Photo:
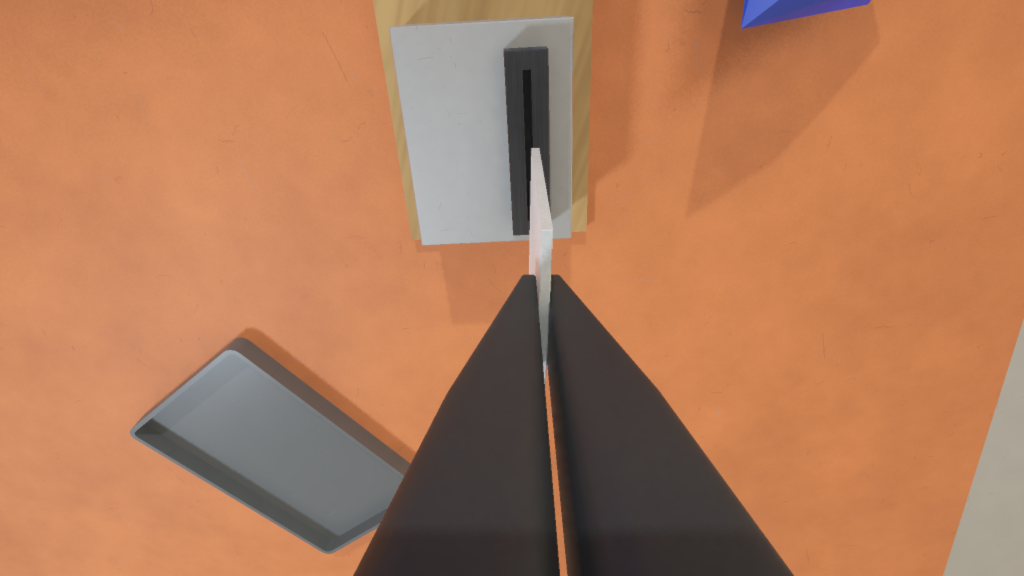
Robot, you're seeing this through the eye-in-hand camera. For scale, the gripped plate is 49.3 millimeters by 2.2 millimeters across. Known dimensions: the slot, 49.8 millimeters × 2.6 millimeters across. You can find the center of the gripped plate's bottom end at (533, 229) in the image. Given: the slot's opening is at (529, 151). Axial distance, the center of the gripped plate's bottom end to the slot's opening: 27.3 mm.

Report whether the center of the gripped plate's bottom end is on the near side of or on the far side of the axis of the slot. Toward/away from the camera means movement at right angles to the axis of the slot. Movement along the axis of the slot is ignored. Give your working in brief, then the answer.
Leading end at (533, 229), slot at (529, 151)
Gap along the axis ≈ 27.3 mm
Pushed straight in, it lands at (529, 199)
Its miss has a component of 47.5 px to the far side
Scale that way ≈ 2.87 px/mm
Offset = 47.5 / 2.87 = 16.6 mm
So: far side
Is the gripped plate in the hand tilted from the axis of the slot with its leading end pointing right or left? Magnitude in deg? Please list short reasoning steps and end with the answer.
Leading end at (533, 229)
50 mm back along its center line: (541, 326)
If it were straight, that would be at (544, 321)
The difference has a component of 3.7 px left
At about 4.67 px/mm, that's 3.7 / 4.67 = 0.8 mm
Its tail end leans asin(0.8 / 50) = 1° that way, so its leading end points right
So: right, 1 degree
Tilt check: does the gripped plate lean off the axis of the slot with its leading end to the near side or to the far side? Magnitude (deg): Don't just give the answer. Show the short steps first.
If it were straight, the gripped plate would be seen about 23° from end-on
It's seen about 25° from end-on
Its tail end leans 25 - 23 = 2° to the far side, so its leading end points to the near side
So: near side, 2 degrees
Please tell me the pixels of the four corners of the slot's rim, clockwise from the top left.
(522, 70), (530, 69), (535, 220), (527, 221)
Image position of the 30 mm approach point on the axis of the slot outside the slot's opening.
(533, 178)
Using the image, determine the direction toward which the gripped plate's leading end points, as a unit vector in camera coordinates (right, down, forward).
[0.00, -0.52, 0.86]
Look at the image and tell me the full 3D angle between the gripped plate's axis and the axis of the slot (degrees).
2 degrees
